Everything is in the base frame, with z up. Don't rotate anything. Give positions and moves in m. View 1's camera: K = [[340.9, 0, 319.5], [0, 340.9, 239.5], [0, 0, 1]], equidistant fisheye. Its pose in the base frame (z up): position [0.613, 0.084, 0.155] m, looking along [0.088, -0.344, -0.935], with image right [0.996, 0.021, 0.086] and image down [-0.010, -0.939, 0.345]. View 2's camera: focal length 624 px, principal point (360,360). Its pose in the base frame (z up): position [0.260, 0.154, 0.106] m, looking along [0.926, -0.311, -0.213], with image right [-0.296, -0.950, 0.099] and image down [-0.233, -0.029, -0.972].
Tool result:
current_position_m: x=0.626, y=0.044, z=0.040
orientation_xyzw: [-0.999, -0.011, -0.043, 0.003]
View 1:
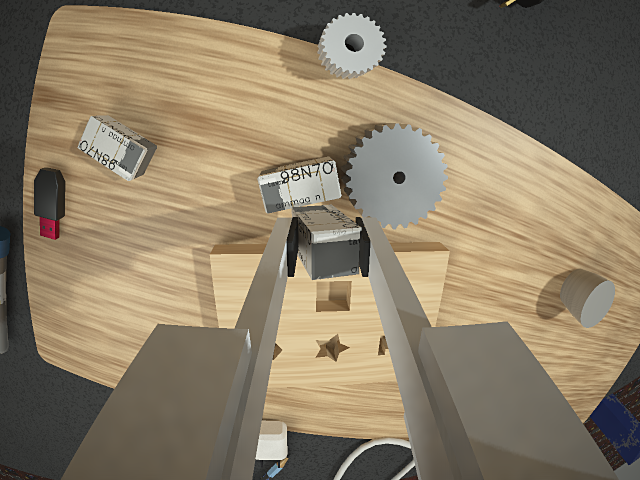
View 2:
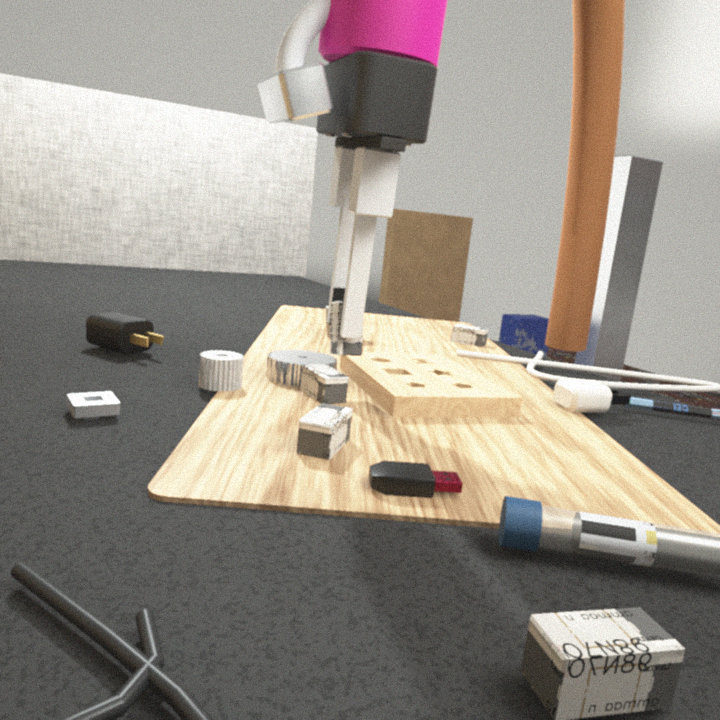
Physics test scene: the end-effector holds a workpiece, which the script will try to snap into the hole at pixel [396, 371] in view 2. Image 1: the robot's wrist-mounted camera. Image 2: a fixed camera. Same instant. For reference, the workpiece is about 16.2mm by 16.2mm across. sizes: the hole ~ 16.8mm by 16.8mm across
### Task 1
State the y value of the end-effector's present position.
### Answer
0.044
